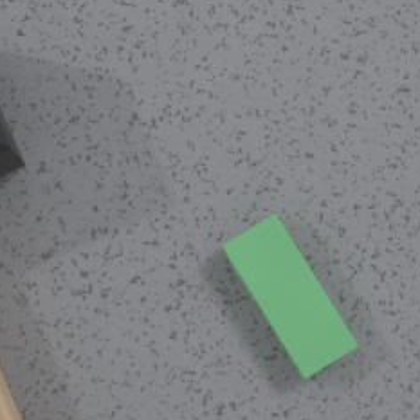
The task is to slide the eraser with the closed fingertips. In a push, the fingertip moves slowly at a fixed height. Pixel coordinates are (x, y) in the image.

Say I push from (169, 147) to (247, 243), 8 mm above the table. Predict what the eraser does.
It slides along with almost no turn.
